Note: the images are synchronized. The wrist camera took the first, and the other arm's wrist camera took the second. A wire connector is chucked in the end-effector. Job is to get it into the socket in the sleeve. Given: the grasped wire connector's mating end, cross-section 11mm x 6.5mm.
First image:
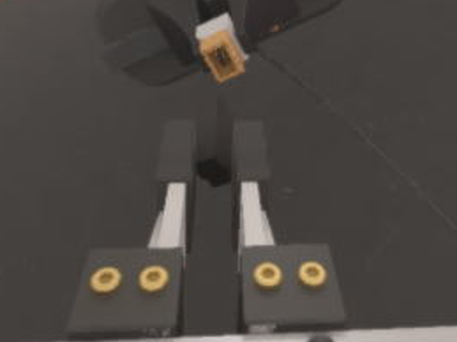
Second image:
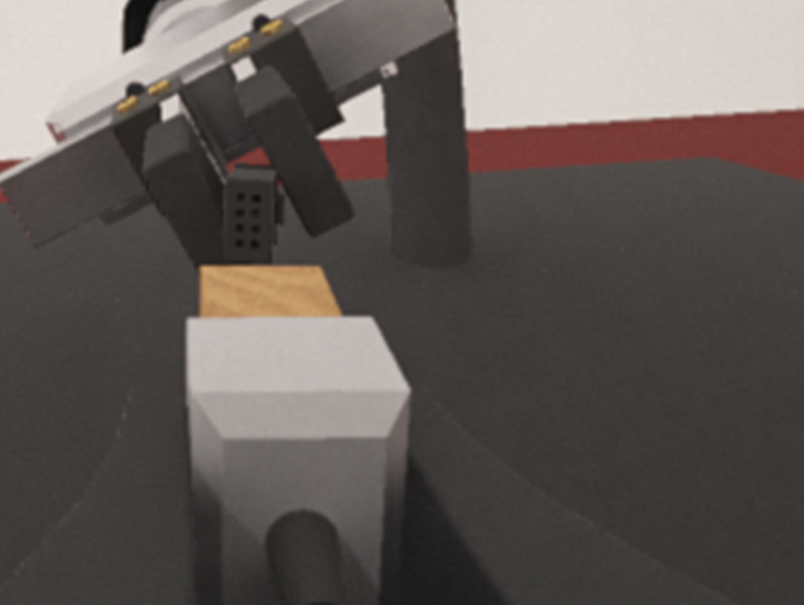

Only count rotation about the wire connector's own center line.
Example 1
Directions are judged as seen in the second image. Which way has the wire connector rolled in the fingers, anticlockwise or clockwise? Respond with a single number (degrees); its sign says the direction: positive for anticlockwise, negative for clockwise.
-30
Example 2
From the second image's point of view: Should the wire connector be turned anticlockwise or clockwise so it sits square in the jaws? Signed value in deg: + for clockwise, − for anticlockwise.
-30
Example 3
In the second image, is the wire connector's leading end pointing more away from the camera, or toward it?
toward
